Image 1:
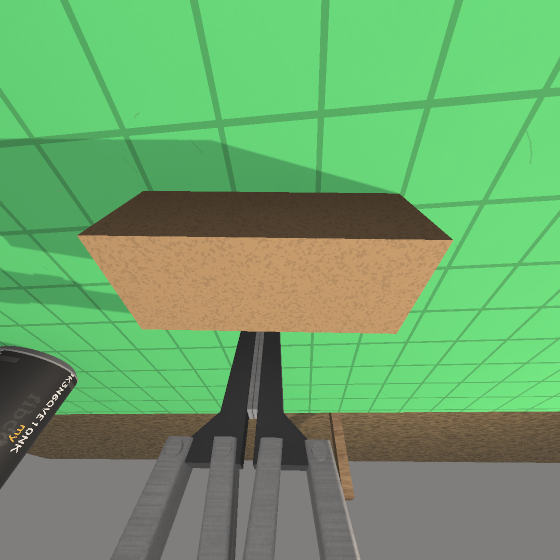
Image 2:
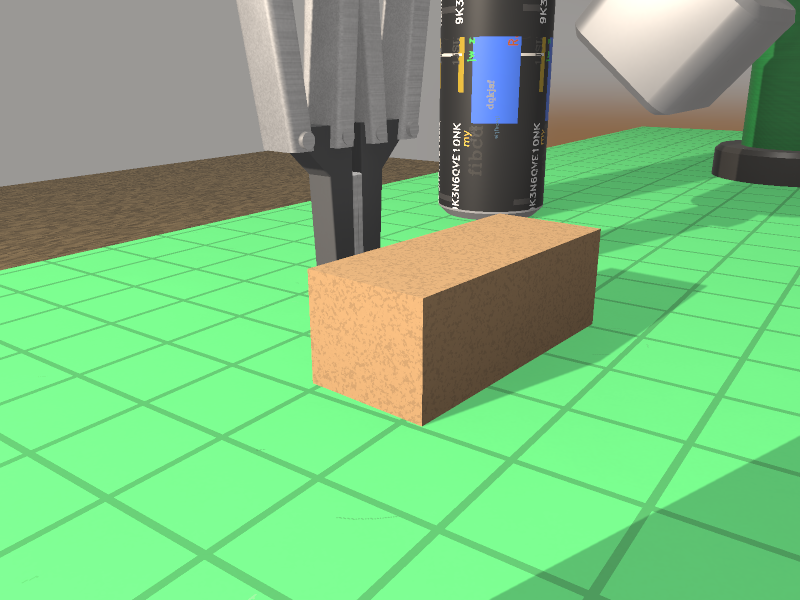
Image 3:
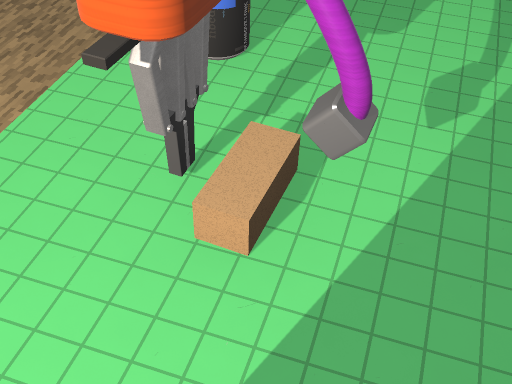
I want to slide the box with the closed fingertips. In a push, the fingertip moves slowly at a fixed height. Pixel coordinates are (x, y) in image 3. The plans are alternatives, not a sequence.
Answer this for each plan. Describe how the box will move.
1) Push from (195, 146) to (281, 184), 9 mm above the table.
It slides, and turns clockwise by about 40° (seen from above).
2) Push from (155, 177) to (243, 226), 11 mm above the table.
It slides, and turns counterclockwise by about 35° (seen from above).
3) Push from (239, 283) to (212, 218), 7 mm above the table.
It slides, and turns clockwise by about 15° (seen from above).
